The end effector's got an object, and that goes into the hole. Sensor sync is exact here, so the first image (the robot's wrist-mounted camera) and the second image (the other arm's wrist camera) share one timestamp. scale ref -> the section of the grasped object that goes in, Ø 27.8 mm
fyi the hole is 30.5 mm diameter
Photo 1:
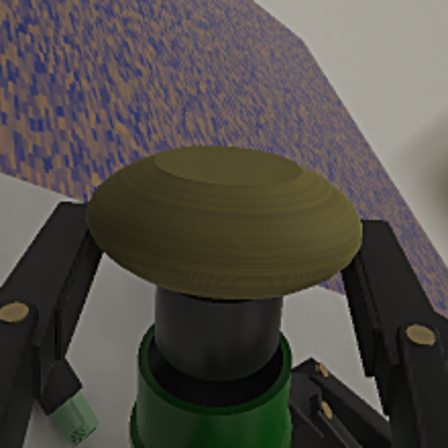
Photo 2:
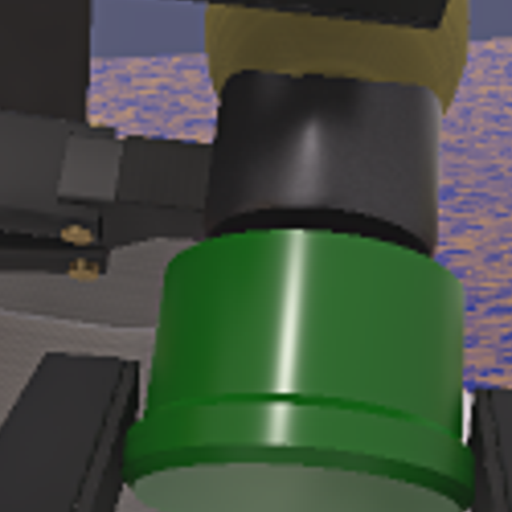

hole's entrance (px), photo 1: (215, 352)
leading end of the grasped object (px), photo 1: (216, 335)
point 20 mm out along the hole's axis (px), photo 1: (220, 276)
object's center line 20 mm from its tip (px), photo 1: (221, 258)
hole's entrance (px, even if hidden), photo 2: (315, 290)
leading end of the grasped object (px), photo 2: (318, 253)
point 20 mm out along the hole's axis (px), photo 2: (328, 137)
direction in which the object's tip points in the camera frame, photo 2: [-0.06, 0.86, -0.51]
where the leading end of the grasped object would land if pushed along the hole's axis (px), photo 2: (315, 290)
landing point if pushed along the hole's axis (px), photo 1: (215, 352)

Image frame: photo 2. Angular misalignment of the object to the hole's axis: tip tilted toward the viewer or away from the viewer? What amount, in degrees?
0 deg

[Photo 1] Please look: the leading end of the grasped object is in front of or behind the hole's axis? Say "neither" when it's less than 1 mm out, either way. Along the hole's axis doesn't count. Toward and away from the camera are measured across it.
neither
